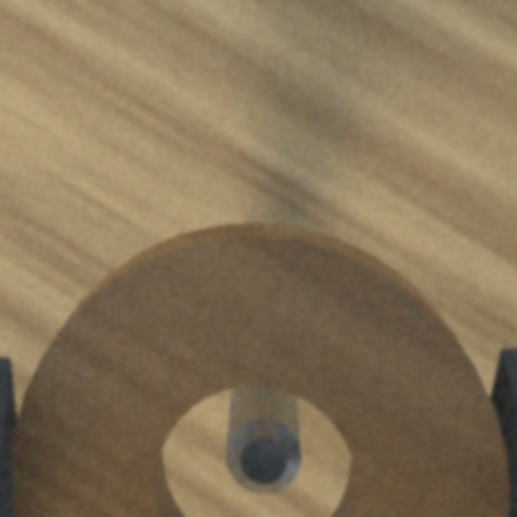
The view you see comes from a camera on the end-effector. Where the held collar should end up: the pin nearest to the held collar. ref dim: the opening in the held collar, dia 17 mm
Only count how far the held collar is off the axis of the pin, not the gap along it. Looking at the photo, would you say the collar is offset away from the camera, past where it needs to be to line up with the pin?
No

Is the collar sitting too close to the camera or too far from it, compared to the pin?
Too close

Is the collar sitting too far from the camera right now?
No

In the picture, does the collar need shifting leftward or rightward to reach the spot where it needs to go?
It needs shifting rightward.
